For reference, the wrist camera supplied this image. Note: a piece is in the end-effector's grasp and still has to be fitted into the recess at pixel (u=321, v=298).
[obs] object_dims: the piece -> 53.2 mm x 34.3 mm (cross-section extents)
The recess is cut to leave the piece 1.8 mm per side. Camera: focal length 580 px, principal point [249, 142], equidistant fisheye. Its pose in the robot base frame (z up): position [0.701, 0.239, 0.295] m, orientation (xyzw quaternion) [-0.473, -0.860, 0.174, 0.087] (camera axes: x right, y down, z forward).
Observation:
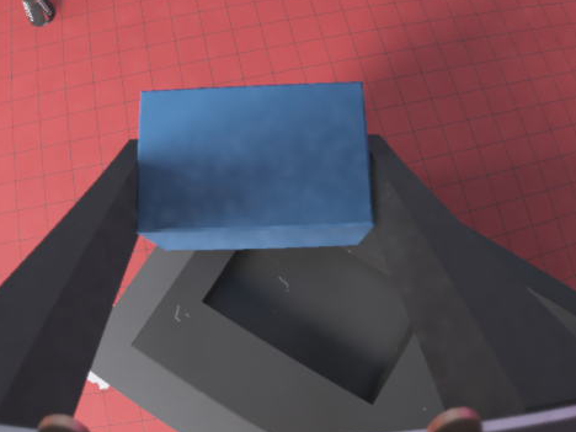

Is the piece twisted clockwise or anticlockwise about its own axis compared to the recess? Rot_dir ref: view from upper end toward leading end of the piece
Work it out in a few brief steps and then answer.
Across its leading end, its midline runs from [169, 191] to [351, 184]
Matched to the recess, that would run from [184, 143] to [338, 235]
So it's rolled about 33° anticlockwise
So: Anticlockwise

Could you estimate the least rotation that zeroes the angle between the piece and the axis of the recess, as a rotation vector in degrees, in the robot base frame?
[0, -6, 0]

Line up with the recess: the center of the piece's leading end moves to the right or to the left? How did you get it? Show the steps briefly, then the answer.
Leading end at [259, 188], recess at [321, 298]
Gap along the axis ≈ 9.0 mm
Pushed straight in, it lands at [259, 197]
Its miss has a component of 60.3 px to the left
Scale that way ≈ 3.45 px/mm
Offset = 60.3 / 3.45 = 17.5 mm
So: Right

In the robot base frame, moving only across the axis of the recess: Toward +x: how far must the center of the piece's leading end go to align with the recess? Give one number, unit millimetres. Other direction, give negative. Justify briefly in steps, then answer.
Move to the right ≈ 17.5 mm, along [-0.54, 0.84, 0.00]
Move toward the bottom of the picture ≈ 30.3 mm, along [0.84, 0.54, 0.00]
x: 17.5 × -0.54 + 30.3 × 0.84 = 16.0 mm
So: 16.0

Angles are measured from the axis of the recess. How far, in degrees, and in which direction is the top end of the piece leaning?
3° to the left

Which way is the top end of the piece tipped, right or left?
It's tipped left.

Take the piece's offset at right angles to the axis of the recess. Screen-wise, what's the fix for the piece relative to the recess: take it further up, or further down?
Take it further down on the screen.

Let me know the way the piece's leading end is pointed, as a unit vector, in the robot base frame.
[-0.10, 0.00, -0.99]

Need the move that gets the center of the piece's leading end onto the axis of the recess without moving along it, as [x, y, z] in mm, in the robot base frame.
[16.1, 31.0, 0.0]

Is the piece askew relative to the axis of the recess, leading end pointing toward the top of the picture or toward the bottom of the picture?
Up

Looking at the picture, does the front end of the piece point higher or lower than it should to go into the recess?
higher

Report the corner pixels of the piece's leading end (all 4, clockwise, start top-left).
[170, 136], [347, 129], [354, 242], [168, 247]

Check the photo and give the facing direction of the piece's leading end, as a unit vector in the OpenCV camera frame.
[0.07, 0.30, 0.95]

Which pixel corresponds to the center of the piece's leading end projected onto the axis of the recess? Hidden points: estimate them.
[325, 294]

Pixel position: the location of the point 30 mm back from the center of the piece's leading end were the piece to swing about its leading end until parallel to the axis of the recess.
[259, 149]
